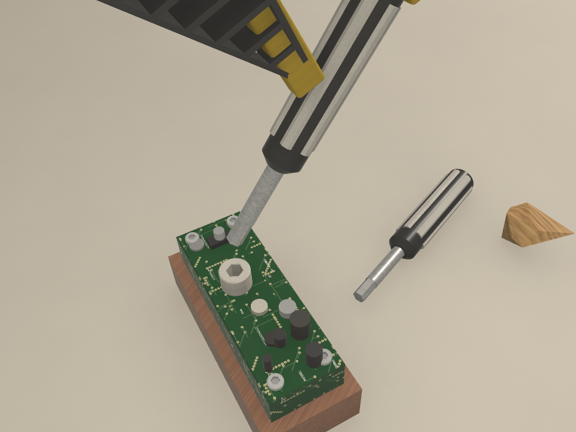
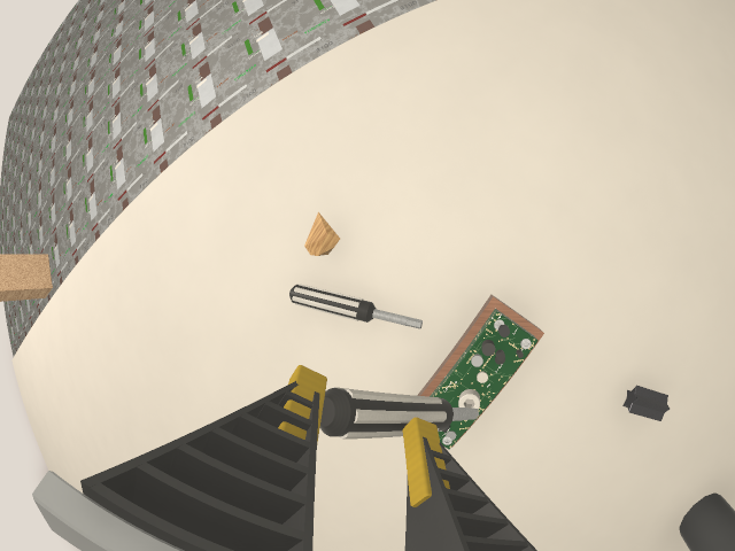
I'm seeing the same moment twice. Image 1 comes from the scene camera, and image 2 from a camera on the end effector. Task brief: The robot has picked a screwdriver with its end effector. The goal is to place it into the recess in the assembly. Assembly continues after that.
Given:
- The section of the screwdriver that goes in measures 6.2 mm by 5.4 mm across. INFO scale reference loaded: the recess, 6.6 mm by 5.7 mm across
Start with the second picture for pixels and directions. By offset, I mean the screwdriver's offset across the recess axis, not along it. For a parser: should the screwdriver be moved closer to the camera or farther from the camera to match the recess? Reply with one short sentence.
It should be moved farther from the camera.
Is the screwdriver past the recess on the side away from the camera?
No
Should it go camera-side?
No.
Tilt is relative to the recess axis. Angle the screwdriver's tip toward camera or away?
toward
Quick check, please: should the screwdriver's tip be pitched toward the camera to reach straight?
Yes
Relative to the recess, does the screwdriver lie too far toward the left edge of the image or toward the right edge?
It lies too far toward the right edge.
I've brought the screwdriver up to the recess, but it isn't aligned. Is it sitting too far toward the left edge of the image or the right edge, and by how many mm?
The right edge, 2.7 mm
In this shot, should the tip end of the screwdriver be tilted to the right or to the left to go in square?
It should be tilted to the left.
